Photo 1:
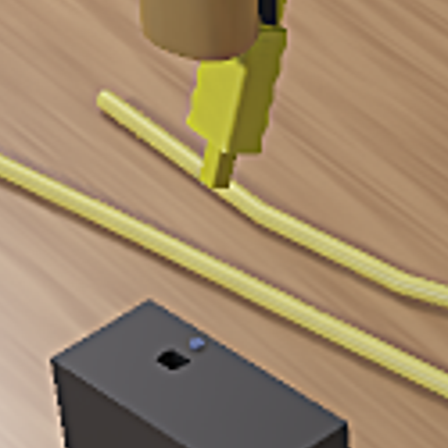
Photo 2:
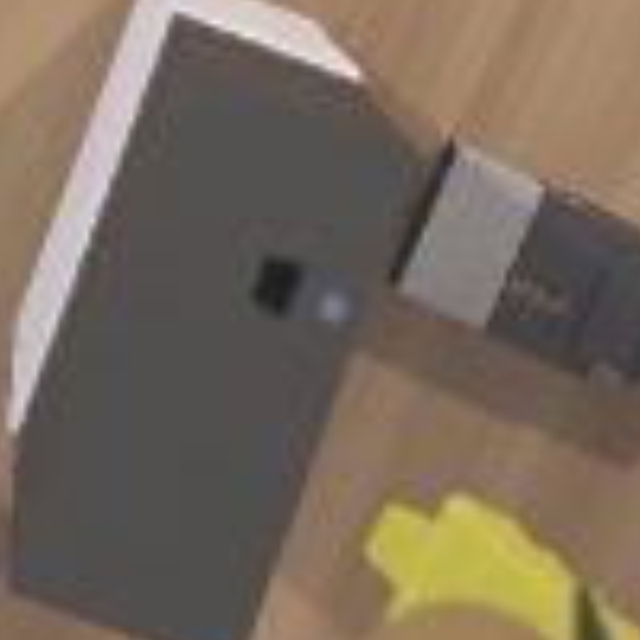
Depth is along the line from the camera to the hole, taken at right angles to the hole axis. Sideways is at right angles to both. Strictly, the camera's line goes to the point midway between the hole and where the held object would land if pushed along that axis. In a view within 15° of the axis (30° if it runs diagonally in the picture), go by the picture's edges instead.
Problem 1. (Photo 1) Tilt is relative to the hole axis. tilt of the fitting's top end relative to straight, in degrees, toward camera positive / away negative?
-14°
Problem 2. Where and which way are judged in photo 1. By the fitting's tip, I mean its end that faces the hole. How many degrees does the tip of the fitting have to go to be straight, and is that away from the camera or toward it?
14°, away from the camera
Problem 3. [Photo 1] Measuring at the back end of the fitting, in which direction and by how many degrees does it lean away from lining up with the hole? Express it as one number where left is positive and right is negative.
-19°
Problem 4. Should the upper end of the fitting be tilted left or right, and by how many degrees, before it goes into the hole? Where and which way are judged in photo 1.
Left, 19 degrees
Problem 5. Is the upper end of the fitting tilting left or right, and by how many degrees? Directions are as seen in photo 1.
Right, 19 degrees
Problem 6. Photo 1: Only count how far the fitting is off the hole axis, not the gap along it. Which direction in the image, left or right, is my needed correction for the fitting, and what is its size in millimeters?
Left, 8.2 mm
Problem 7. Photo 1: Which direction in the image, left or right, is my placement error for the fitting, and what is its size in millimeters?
Right, 8.2 mm
